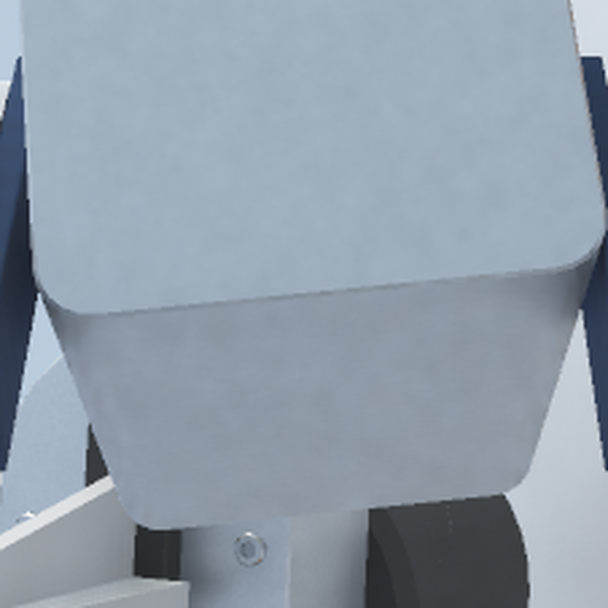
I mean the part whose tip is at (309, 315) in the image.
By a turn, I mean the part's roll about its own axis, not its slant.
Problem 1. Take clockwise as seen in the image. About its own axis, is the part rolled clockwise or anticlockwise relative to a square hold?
anticlockwise
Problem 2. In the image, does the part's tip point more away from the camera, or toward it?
away
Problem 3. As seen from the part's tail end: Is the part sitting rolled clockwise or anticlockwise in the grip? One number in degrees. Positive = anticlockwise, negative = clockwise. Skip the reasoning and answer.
6
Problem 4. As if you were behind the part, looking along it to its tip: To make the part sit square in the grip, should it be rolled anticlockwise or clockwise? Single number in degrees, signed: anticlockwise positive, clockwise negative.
-6
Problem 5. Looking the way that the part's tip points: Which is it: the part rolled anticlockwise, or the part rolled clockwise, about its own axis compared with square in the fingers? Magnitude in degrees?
anticlockwise, 6°
